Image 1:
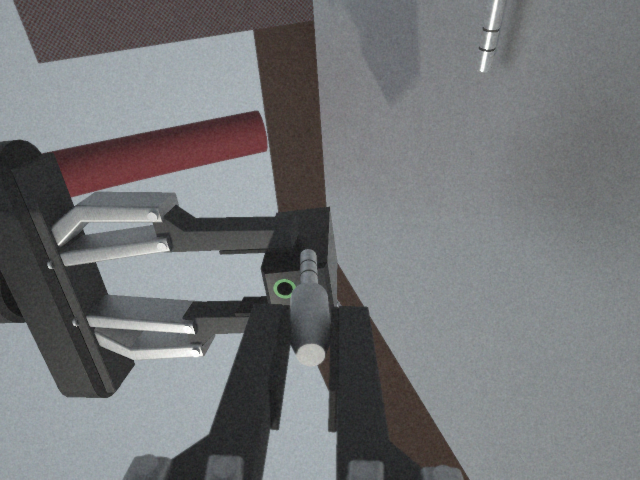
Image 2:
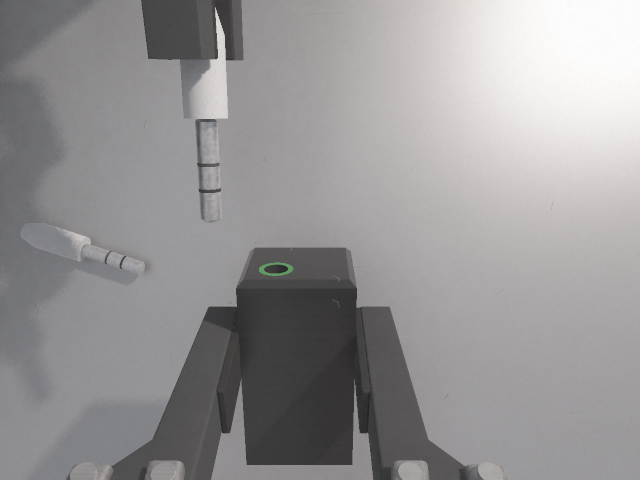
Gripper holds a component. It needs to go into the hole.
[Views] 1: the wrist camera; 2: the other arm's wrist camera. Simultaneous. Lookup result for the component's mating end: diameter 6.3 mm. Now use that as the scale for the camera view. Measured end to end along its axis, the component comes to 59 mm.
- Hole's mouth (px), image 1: [284, 288]
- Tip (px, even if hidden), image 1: [308, 255]
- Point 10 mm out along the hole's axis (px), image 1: [282, 302]
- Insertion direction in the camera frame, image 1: [0.04, -0.45, 0.89]
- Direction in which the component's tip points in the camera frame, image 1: [-0.03, -0.45, 0.89]
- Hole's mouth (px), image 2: [276, 269]
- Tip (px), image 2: [211, 221]
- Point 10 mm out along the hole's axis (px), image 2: [275, 235]
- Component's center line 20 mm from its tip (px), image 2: [207, 153]
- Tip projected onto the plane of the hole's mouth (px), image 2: [213, 252]
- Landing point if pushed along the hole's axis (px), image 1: [309, 243]
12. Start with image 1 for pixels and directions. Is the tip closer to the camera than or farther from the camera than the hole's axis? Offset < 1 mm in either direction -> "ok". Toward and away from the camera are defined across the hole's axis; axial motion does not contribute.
Closer
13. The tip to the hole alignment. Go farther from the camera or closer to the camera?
Farther
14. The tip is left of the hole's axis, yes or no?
No
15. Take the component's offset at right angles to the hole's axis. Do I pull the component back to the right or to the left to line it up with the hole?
left
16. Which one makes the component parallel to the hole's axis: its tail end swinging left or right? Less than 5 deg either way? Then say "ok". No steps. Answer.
ok
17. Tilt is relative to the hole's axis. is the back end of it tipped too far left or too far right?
right
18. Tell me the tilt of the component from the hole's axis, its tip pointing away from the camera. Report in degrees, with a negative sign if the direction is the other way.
+1
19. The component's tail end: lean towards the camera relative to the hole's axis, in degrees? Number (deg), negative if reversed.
+1
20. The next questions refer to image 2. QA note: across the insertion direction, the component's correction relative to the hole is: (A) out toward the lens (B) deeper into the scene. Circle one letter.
A
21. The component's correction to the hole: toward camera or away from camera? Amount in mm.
Toward camera, 17 mm.
